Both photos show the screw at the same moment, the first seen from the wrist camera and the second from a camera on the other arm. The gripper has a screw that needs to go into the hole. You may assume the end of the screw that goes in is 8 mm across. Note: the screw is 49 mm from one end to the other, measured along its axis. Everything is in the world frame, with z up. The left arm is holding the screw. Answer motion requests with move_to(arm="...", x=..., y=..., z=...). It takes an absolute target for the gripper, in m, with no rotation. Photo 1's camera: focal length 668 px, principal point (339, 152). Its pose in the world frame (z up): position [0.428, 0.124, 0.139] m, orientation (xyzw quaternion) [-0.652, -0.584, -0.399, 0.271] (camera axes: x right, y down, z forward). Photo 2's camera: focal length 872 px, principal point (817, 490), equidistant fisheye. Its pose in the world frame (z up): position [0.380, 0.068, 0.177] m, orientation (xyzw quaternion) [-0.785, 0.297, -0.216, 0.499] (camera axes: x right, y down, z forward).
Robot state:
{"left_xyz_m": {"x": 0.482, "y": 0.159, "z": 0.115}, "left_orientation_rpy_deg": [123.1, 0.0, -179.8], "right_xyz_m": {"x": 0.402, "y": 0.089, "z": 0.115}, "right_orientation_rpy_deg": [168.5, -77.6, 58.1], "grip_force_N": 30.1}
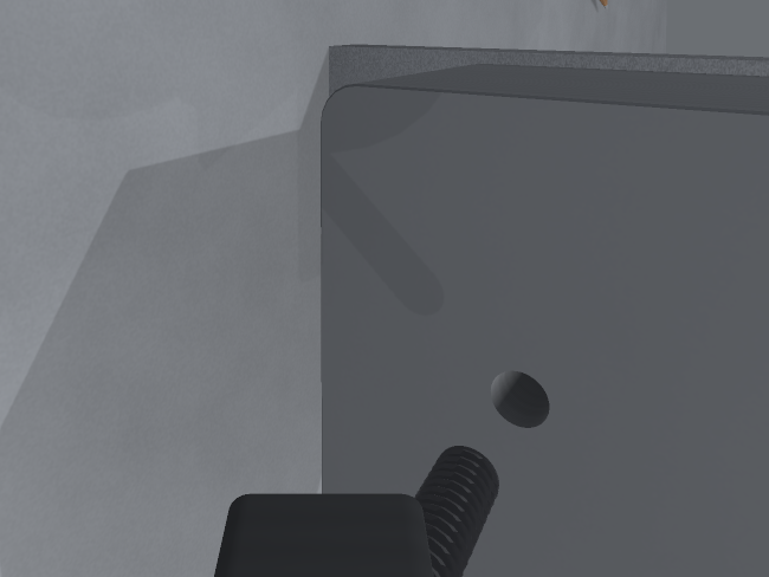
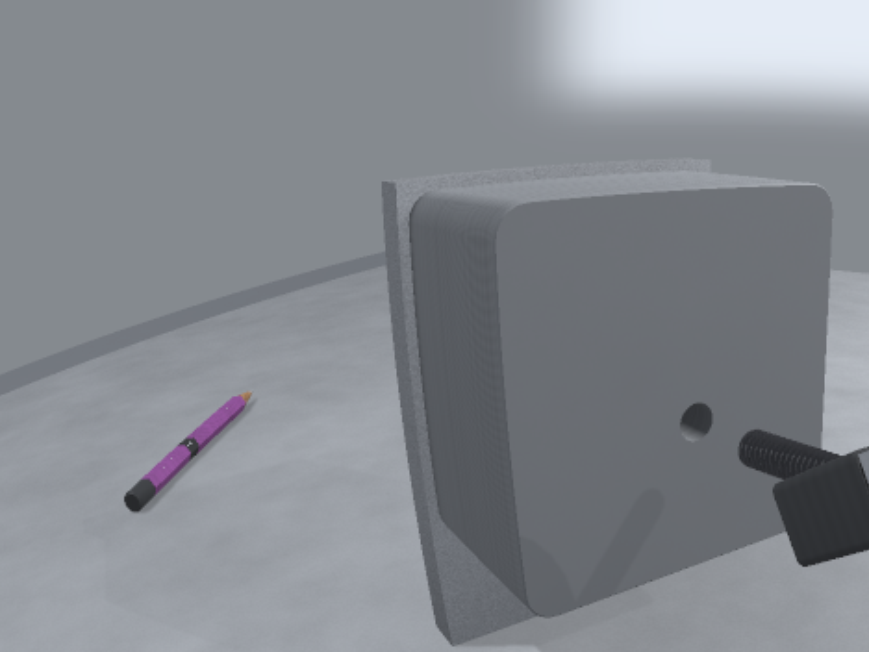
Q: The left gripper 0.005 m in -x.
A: move_to(arm="left", x=0.477, y=0.159, z=0.115)
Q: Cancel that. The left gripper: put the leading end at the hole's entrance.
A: move_to(arm="left", x=0.482, y=0.178, z=0.115)
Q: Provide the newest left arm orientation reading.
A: [123.1, 0.0, -179.8]
